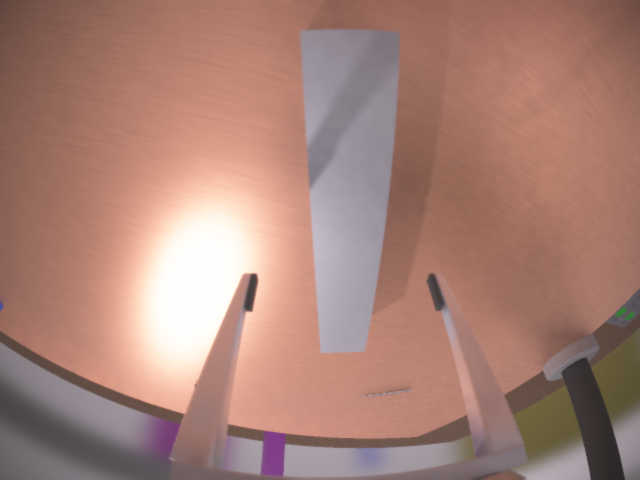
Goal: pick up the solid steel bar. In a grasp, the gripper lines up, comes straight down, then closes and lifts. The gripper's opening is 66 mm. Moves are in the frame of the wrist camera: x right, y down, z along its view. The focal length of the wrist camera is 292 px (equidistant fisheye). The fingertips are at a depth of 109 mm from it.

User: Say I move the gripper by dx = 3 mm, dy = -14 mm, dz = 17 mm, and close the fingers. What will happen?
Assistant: It's held firmly, and lifts cleanly.

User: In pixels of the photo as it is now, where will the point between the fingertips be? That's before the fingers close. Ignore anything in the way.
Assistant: (348, 239)

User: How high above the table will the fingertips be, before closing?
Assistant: 17 mm

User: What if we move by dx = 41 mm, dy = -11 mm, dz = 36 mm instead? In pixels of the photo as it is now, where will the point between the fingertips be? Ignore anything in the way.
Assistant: (417, 247)

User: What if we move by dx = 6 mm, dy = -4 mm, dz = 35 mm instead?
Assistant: (351, 260)

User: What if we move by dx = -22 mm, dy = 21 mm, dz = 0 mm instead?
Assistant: (287, 331)

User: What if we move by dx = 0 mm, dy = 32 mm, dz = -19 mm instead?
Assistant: (348, 378)

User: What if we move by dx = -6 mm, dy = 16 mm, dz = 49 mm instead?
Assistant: (325, 294)

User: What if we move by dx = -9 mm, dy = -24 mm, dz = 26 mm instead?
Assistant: (321, 219)

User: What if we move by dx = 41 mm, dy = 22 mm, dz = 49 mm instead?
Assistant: (408, 303)
